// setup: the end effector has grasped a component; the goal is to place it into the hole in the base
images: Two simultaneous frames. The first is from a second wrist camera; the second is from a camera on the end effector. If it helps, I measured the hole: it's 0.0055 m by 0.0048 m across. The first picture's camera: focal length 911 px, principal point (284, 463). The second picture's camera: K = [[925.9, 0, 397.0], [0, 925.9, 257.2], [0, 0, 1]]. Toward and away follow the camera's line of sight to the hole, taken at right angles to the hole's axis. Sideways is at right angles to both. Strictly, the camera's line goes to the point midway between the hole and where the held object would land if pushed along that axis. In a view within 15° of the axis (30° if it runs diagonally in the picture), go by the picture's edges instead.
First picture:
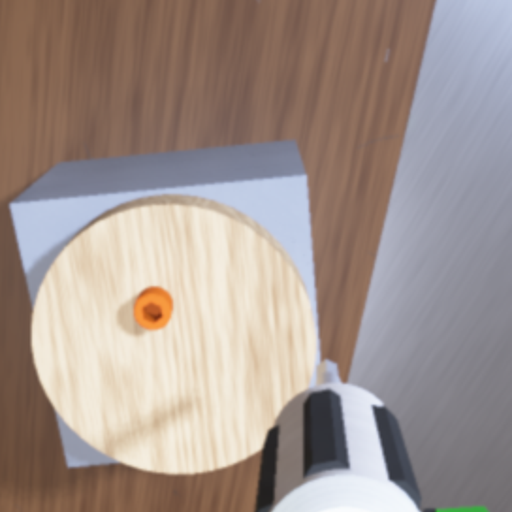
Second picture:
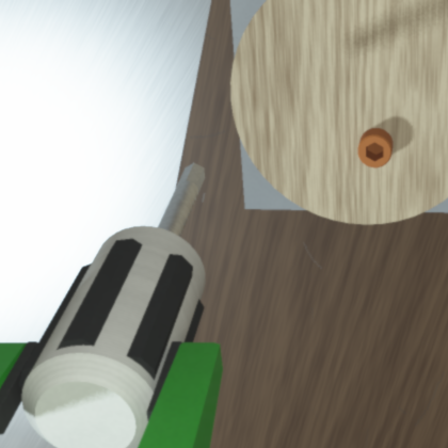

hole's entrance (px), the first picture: (152, 312)
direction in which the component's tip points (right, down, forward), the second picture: [0.00, -0.51, 0.86]
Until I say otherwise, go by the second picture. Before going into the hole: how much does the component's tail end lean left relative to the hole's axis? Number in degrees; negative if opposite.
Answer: -5
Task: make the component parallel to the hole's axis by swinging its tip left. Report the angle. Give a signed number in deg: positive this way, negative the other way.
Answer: -5
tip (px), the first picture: (326, 370)
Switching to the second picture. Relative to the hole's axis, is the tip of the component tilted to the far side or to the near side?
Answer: near side
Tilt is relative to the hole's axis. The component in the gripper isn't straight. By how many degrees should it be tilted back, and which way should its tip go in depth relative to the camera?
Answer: 4°, tip away from the camera
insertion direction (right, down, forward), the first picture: [-0.03, -0.45, 0.89]
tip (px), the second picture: (195, 172)
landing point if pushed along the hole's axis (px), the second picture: (226, 129)
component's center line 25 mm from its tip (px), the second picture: (173, 221)
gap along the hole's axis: 35 mm
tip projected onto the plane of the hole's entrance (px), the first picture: (316, 319)
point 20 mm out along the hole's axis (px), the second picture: (369, 176)
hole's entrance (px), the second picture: (374, 151)
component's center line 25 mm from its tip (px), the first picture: (329, 405)
